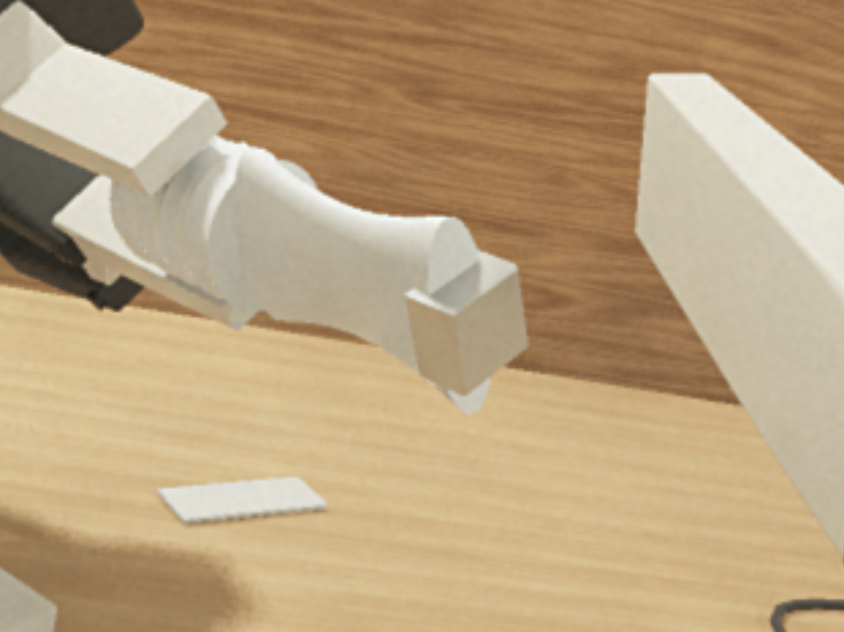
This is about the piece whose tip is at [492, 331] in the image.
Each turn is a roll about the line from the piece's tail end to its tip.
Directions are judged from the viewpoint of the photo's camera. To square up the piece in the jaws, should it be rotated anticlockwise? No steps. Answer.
yes
